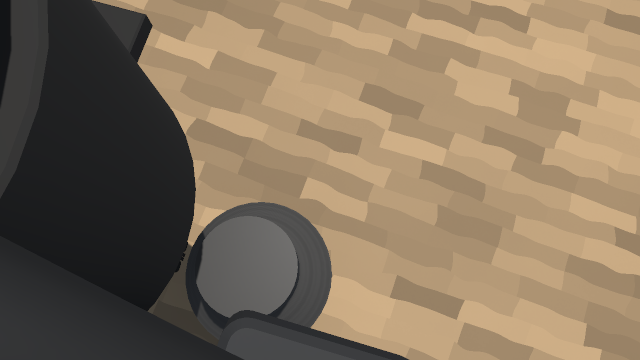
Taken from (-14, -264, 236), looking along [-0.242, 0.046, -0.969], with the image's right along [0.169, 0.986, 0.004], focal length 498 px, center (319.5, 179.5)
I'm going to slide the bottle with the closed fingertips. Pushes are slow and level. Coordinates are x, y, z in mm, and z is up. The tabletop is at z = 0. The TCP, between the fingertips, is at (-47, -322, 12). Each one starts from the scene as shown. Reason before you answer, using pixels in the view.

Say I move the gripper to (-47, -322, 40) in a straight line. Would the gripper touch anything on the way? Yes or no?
Path of the gripper's tip: (176, 255) to (156, 247)
Height above the table: 12 mm to 40 mm
Nothing is in the way.
Answer: No

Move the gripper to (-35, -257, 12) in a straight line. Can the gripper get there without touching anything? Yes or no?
Path of the gripper's tip: (176, 255) to (324, 256)
Height above the table: 12 mm to 12 mm
After 18 mm, a finger hits the bottle at (189, 259).
Answer: No

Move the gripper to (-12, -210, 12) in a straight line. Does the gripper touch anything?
Path of the gripper's tip: (176, 255) to (438, 290)
Height above the table: 12 mm to 12 mm
After 18 mm, a finger hits the bottle at (189, 259).
Answer: Yes.

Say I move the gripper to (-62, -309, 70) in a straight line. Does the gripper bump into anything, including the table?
Path of the gripper's tip: (176, 255) to (164, 186)
Height above the table: 12 mm to 70 mm
Nothing is in the way.
Answer: No.

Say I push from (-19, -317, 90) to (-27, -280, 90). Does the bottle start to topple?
Center of mass: (266, 278)
Path: (126, 321) to (253, 268)
The push is 90 mm up, and the edge of the base is 24 mm past the center of mass.
Tipping takes table friction over about 0.3, and most tables have more.
Answer: Yes

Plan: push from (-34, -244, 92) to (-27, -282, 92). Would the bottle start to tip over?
Center of mass: (266, 278)
Path: (374, 224) to (244, 269)
The push is 92 mm up, and the edge of the base is 24 mm past the center of mass.
Tipping takes table friction over about 0.3, and most tables have more.
Answer: Yes
